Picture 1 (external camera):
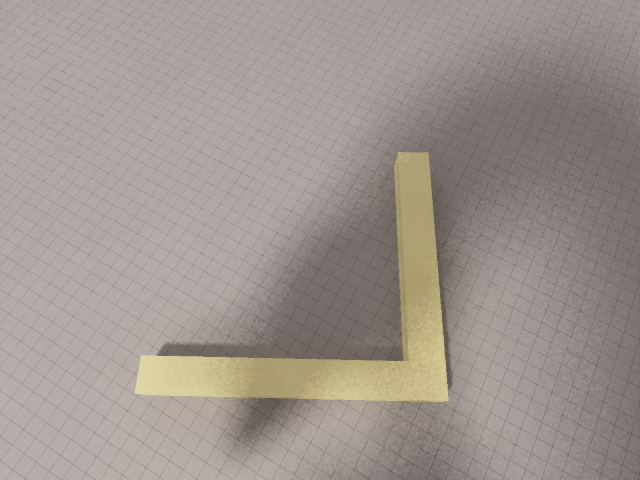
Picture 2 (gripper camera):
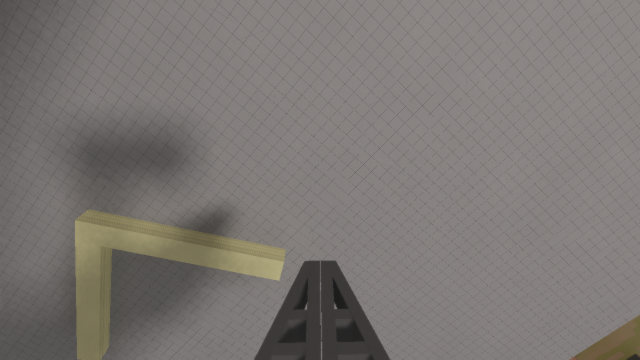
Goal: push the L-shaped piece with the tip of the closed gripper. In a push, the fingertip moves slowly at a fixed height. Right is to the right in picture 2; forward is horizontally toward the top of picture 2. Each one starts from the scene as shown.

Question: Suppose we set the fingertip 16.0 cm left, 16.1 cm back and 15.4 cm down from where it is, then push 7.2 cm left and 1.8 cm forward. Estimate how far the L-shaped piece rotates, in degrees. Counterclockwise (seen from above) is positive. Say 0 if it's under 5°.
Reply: -25

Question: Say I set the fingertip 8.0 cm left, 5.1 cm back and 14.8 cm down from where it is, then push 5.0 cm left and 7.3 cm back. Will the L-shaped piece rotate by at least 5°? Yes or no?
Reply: Yes

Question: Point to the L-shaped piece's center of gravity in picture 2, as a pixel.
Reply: (142, 270)
